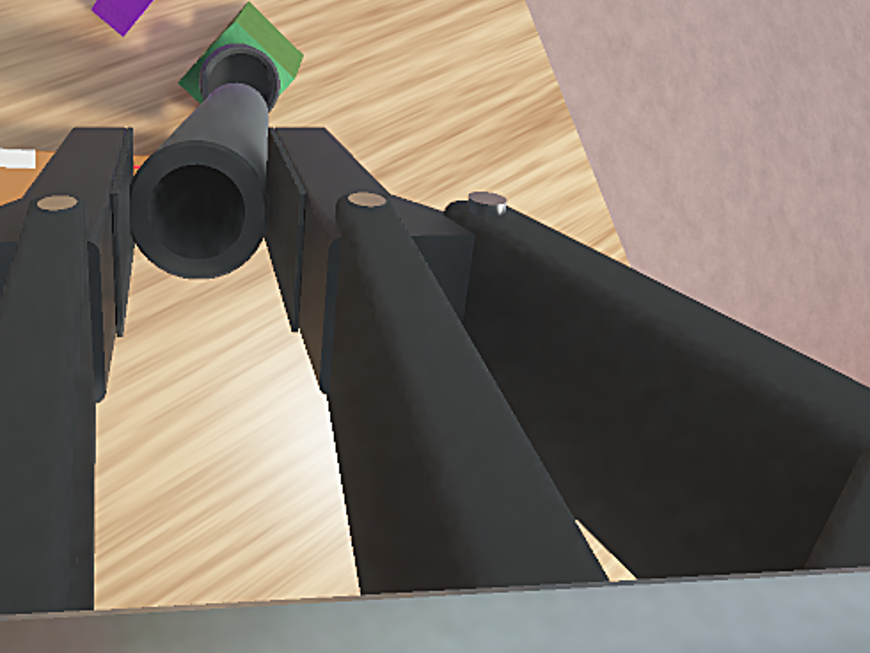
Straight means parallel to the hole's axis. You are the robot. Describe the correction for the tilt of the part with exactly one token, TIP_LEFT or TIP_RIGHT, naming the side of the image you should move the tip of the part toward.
TIP_LEFT
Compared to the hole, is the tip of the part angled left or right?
Right.
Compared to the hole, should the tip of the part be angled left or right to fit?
Left.
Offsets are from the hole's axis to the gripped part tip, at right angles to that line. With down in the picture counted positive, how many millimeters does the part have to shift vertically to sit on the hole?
-10 mm
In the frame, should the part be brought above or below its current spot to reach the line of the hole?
Above
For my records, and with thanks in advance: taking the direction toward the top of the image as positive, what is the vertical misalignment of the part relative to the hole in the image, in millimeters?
-10 mm
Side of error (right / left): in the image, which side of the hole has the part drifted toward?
Left
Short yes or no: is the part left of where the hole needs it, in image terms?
Yes
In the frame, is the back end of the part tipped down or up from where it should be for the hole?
up
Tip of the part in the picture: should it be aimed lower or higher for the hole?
higher
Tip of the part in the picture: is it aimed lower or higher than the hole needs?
lower
